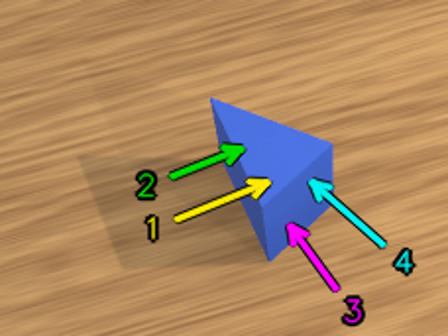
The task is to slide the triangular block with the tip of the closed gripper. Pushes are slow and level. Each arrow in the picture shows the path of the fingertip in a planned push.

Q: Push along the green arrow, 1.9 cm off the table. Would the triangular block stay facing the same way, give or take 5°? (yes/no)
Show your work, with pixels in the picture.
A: The push goes from (172, 176) to (240, 149).
In the picture, it goes mostly right.
The center of mass is at (271, 179).
The push's line passes above the center of mass.
Pushing right, above the center of mass, turns it clockwise.
Answer: no
